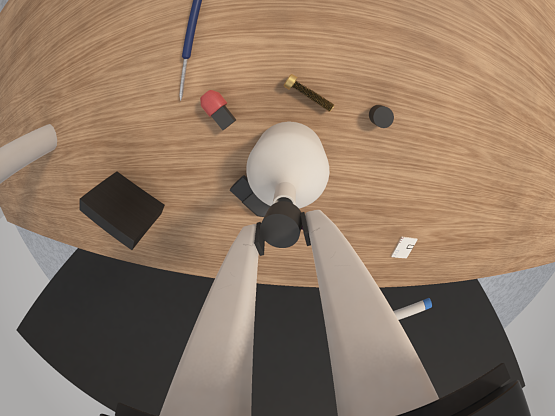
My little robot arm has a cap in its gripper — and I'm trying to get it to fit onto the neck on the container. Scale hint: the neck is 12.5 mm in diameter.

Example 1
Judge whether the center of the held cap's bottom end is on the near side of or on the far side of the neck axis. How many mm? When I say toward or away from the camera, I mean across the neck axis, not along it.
0 mm

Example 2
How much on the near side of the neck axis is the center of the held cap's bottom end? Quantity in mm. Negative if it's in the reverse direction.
0

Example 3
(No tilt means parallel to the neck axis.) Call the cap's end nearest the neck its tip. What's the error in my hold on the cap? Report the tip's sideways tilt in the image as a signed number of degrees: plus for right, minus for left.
7.4°

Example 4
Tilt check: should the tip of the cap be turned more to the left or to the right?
left

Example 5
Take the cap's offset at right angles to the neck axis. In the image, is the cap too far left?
No

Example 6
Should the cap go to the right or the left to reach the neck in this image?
The left
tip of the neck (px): (283,205)
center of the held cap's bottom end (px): (284,217)
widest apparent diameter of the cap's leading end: 37 px
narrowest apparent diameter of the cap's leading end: 31 px
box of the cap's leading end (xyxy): [266, 201, 303, 233]
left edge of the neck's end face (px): (272,204)
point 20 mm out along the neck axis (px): (281,227)
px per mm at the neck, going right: 1.8
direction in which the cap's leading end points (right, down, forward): [0.21, -0.45, 0.87]
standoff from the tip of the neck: 11 mm
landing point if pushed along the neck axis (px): (285,205)
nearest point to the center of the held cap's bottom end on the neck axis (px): (282,217)
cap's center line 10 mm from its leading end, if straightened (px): (283,229)
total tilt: 8.3 deg
